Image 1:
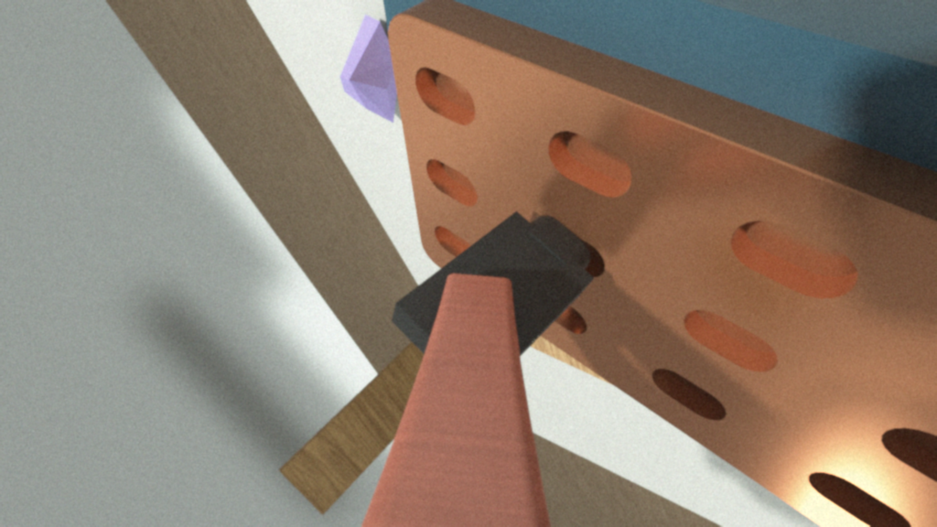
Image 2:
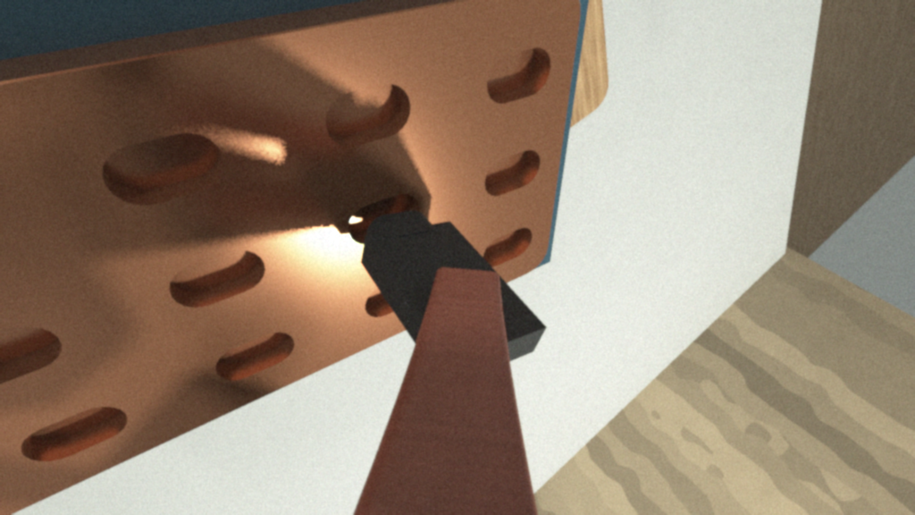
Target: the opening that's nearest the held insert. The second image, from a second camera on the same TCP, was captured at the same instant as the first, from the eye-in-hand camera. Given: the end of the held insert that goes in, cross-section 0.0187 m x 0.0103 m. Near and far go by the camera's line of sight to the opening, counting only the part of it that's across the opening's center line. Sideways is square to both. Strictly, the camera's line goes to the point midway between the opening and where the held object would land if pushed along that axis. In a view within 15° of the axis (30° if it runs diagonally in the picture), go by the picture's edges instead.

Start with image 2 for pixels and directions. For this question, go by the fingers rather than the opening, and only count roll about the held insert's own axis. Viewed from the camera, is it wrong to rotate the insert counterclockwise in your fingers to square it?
No
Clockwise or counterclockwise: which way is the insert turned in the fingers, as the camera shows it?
clockwise
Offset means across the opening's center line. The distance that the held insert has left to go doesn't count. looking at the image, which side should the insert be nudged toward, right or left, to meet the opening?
left
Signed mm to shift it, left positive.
0.9 mm
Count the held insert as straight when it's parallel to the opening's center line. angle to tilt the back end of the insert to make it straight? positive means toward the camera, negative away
+6°
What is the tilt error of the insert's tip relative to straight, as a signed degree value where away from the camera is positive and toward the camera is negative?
-6°
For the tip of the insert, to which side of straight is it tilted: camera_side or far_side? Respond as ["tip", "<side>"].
["tip", "camera_side"]
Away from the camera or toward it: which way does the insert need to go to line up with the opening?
toward
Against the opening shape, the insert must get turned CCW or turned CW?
CCW
